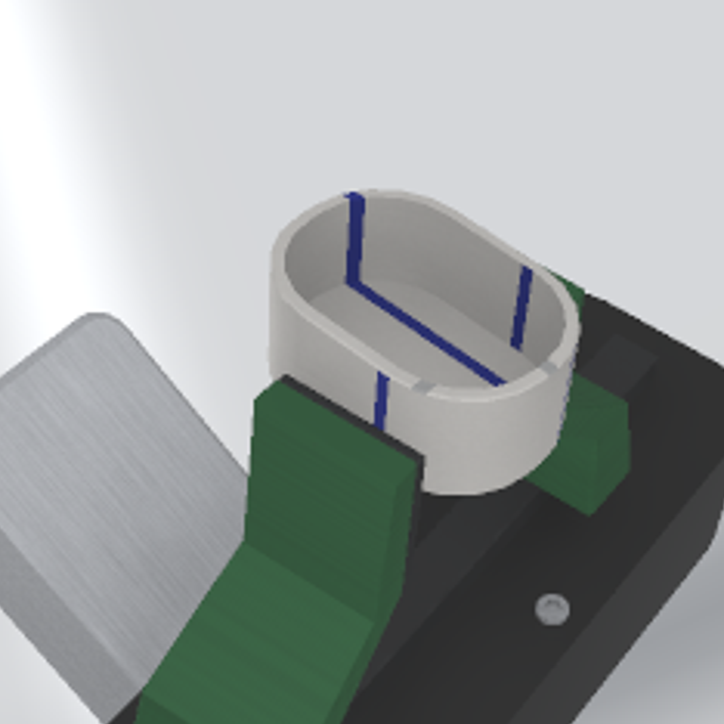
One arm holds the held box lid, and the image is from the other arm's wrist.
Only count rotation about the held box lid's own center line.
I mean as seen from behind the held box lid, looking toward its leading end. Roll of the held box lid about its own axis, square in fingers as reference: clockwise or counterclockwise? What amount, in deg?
7° counterclockwise
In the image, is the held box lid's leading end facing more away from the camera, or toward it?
Toward
